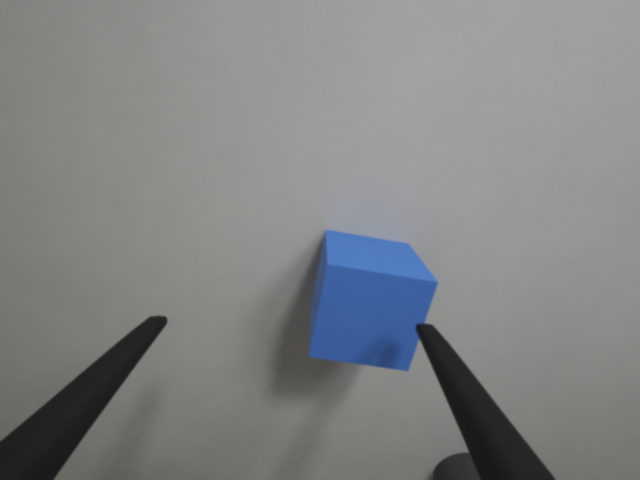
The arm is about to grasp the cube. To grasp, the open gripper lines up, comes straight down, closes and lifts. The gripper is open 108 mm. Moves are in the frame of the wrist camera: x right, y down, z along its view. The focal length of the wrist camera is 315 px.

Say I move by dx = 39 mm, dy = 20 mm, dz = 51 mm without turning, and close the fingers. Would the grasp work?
No

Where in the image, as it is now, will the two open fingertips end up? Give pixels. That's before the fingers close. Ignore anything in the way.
(274, 331) and (455, 336)

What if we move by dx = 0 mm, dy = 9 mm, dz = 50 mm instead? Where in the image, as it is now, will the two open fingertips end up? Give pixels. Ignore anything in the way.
(208, 313) and (390, 319)

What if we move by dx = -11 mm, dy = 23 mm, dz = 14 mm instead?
(159, 361) and (384, 367)
